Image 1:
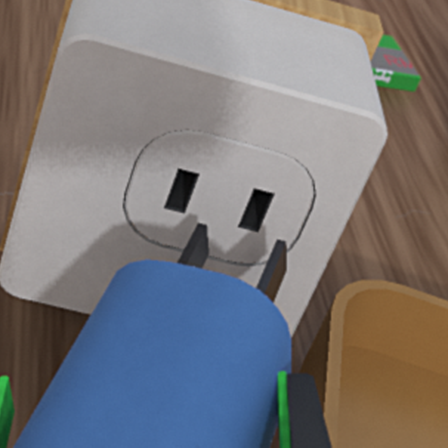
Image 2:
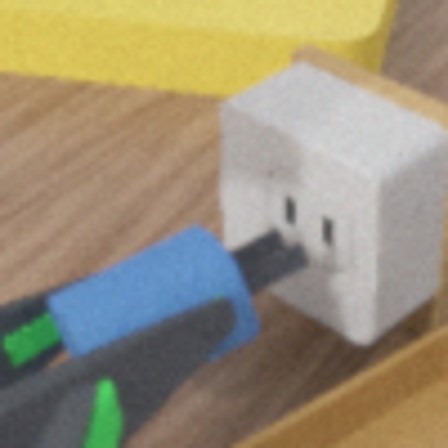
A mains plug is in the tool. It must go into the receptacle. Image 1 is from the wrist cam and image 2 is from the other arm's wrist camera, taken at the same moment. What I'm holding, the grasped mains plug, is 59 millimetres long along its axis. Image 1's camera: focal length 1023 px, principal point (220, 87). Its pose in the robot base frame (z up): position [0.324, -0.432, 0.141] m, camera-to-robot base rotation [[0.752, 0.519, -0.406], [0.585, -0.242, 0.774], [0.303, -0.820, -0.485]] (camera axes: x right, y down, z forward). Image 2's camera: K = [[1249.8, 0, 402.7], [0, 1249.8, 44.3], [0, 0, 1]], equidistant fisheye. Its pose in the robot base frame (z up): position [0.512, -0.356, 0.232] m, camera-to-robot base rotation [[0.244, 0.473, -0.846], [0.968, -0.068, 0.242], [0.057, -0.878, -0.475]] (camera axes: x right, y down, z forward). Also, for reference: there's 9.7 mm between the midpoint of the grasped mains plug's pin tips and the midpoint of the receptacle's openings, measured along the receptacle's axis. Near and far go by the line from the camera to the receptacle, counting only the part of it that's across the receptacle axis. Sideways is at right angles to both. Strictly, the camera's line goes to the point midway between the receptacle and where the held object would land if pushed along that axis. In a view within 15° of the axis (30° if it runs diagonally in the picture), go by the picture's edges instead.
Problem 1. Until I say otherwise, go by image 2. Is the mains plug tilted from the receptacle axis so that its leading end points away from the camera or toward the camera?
Toward

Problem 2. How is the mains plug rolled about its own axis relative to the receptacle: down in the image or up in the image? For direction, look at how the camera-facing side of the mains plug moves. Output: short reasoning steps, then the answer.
Across its leading end, its midline runs from (290, 233) to (297, 255)
Matched to the receptacle, that would run from (292, 235) to (295, 253)
So it's rolled about 19° up in the image
Final answer: Up

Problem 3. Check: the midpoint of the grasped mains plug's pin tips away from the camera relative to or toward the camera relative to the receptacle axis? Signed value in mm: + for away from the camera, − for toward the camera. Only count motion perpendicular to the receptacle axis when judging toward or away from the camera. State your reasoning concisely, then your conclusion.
Image 2: leading end at (294, 244), receptacle at (308, 220)
Image 1: leading end at (243, 245), receptacle at (219, 200)
Let g be the gap along the axis, d the offset away from image 2's camera, and s the offset downward in image 2
s ≈ 3.0 mm
In image 2 it looks 6.1 mm out along the axis: 0.8 g + 0.6 d = 6.1
In image 1 it looks 3.8 mm across the axis (right is positive): -0.85 d + 0.52 s = 3.8
Solving: g = 9.6 mm, d = -2.6 mm
Final answer: -2.6

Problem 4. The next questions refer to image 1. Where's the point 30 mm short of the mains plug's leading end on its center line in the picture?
(172, 397)

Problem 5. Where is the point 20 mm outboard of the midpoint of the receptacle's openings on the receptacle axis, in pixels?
(218, 283)

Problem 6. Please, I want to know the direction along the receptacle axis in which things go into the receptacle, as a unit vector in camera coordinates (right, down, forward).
[0.00, -0.51, 0.86]

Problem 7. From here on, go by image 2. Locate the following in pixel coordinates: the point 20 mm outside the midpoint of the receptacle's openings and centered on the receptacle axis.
(252, 256)

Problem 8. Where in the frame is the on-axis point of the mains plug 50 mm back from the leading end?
(112, 339)

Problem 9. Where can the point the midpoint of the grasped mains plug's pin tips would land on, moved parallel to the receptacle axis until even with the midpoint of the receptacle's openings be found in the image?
(320, 227)

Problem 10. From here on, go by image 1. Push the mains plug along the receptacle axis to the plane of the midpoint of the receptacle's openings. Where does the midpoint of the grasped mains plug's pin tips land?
(242, 206)

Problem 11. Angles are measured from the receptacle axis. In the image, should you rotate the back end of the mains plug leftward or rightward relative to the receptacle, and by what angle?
Rightward, 19°

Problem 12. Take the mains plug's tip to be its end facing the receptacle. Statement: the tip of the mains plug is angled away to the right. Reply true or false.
true
